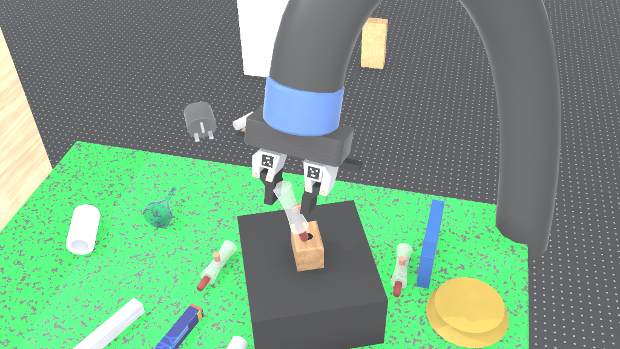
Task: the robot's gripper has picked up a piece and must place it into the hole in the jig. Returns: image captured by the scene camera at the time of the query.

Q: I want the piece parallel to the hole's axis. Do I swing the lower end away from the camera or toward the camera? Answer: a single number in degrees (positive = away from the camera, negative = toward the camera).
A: 2.6

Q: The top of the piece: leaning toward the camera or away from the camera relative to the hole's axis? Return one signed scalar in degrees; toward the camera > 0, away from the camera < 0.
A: -2.6

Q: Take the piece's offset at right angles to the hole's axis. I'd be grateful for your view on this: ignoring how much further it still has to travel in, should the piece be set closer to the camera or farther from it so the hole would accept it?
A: farther

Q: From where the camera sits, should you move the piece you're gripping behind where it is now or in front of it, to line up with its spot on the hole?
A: Behind

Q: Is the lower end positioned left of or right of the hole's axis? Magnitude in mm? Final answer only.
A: left, 4 mm

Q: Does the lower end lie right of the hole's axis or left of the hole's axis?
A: left

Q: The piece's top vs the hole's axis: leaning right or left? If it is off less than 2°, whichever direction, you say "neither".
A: left

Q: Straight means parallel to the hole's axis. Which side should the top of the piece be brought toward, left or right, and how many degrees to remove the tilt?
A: Right, 16.2°

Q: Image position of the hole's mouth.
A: x=308, y=236

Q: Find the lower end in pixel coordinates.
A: x=305, y=239

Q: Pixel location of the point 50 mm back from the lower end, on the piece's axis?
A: x=290, y=206

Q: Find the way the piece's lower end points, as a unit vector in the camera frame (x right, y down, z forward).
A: [0.30, 0.75, 0.60]
